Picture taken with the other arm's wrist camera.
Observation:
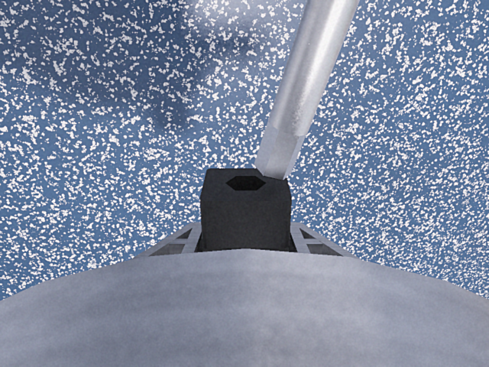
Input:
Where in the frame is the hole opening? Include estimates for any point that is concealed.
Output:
(245, 183)
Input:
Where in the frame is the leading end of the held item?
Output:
(271, 170)
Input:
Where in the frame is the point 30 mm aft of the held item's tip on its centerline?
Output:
(329, 9)
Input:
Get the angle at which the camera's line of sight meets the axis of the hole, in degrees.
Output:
66°
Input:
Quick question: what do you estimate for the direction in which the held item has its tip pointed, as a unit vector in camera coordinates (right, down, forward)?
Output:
[-0.26, 0.81, 0.53]
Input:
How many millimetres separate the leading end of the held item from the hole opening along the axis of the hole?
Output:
2.6 mm
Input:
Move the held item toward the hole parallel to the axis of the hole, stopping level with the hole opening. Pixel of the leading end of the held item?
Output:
(271, 183)
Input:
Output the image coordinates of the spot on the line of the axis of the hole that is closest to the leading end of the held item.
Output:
(245, 170)
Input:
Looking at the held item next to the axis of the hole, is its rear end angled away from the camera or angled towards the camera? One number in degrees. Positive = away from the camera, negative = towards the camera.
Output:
-8
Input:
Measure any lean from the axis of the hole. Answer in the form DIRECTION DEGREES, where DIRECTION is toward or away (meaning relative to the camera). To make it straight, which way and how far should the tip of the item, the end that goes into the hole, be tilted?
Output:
toward 8
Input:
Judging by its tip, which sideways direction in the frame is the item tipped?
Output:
Left
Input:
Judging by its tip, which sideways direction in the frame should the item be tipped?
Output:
Right
